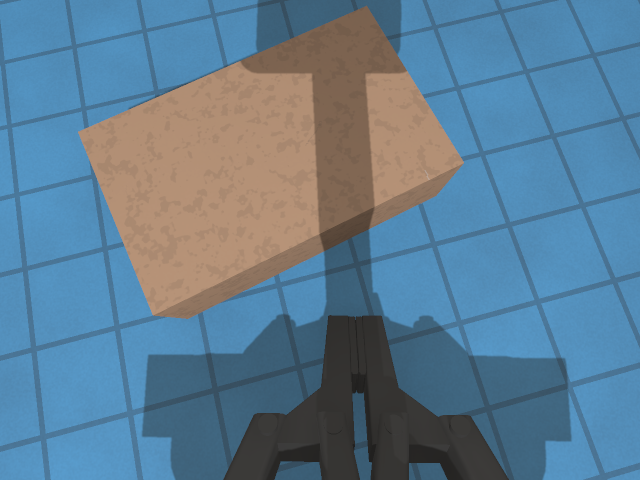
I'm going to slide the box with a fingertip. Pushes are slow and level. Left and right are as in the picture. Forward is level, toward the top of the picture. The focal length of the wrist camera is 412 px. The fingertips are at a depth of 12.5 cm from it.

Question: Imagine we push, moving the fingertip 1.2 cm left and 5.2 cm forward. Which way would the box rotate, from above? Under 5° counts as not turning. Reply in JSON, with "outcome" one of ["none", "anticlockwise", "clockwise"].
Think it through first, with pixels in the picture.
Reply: The push goes from [354, 326] to [314, 166].
In the picture, it goes mostly up.
The center of mass is at [274, 166]. Projected to the push's height, it's at [277, 177].
The push's line passes right of the center of mass.
Pushing up, right of the center of mass, turns it counterclockwise.
Answer: {"outcome": "anticlockwise"}
